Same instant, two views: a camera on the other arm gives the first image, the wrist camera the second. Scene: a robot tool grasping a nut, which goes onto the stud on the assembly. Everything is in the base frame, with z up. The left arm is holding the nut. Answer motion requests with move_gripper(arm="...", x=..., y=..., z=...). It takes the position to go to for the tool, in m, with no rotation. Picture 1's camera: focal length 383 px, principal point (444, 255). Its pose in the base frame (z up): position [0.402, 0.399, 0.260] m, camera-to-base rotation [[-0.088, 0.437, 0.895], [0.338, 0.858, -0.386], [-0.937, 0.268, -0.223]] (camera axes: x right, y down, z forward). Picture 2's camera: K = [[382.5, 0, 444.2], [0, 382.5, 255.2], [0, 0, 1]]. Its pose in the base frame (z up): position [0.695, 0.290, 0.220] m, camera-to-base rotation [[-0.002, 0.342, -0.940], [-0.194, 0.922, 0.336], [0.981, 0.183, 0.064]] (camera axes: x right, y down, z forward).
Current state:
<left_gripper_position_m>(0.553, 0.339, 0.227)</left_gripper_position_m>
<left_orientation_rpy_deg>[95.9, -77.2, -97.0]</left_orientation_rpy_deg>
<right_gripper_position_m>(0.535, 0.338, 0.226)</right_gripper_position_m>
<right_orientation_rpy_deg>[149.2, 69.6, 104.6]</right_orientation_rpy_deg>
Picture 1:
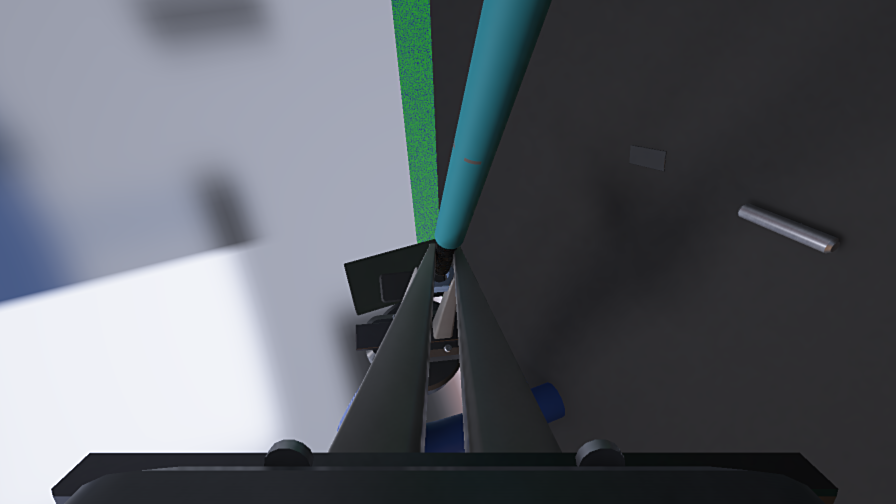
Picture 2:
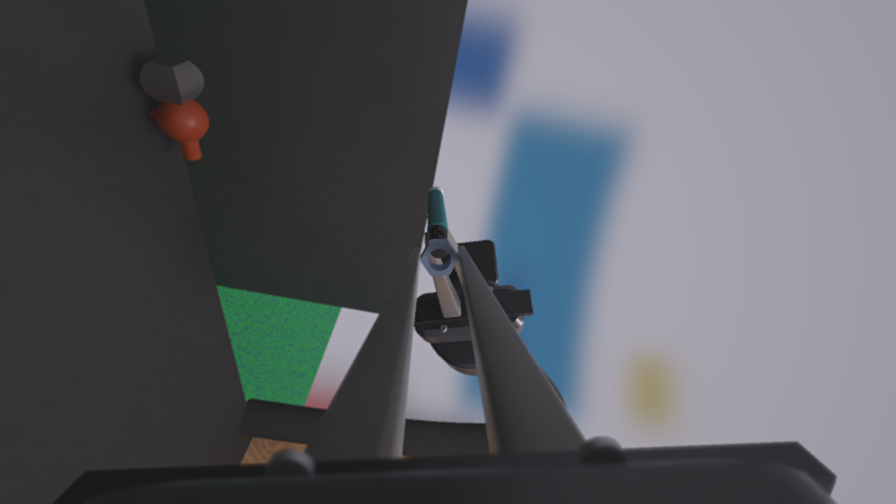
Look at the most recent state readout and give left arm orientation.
[95.9, -77.2, -97.0]
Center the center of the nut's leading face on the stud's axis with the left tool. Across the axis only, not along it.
move_gripper(arm="left", x=0.553, y=0.339, z=0.227)
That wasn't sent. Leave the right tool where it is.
move_gripper(arm="right", x=0.535, y=0.338, z=0.226)
